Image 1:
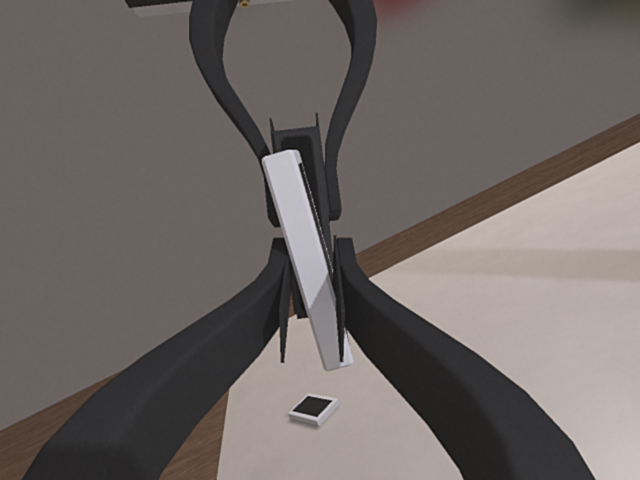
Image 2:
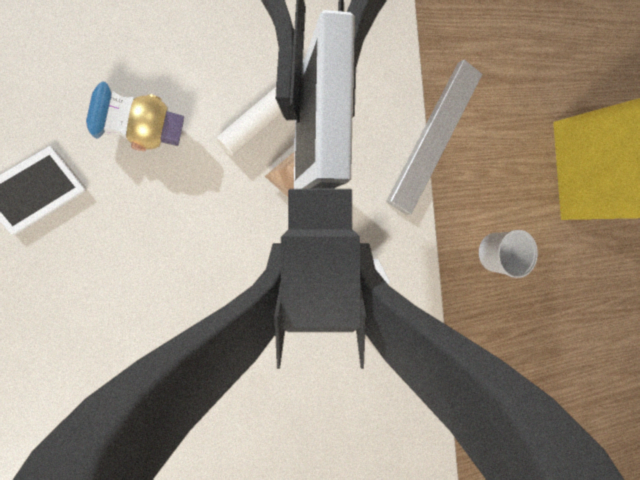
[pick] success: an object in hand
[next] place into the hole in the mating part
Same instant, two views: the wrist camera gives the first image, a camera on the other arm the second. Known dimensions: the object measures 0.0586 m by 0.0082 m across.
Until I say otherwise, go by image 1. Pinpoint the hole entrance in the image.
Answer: (305, 227)

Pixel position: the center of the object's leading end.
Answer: (310, 237)

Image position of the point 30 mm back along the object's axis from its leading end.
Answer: (309, 257)

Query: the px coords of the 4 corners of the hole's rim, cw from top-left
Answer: (279, 139), (309, 135), (330, 310), (302, 313)

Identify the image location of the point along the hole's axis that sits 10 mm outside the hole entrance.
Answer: (305, 232)

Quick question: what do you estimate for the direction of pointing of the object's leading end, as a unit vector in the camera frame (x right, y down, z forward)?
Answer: [-0.02, -0.18, 0.98]

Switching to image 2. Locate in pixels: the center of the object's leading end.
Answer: (316, 191)

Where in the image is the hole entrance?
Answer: (321, 196)

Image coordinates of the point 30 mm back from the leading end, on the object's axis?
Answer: (318, 88)

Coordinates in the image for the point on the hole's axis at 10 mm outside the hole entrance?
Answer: (320, 161)

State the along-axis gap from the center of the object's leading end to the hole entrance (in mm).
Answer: 1.7 mm

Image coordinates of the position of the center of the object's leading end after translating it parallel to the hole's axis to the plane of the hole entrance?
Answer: (316, 196)

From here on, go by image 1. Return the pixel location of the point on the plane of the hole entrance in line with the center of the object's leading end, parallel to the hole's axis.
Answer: (310, 236)

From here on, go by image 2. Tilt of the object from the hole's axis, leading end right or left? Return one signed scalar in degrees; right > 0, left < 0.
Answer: -1

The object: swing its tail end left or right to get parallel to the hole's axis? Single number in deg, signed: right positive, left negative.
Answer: -1

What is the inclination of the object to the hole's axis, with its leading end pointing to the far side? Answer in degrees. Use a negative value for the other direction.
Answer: 0

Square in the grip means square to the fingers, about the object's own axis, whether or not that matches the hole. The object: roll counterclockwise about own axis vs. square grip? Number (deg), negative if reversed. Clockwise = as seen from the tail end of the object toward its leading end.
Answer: +16

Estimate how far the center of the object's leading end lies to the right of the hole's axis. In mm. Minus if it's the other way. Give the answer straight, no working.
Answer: -1.2

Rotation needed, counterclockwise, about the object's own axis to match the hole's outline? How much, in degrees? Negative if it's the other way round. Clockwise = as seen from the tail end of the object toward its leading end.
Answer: -9

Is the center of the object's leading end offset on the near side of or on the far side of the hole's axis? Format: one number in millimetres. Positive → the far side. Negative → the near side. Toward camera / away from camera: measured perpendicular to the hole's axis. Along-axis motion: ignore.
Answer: +3.3
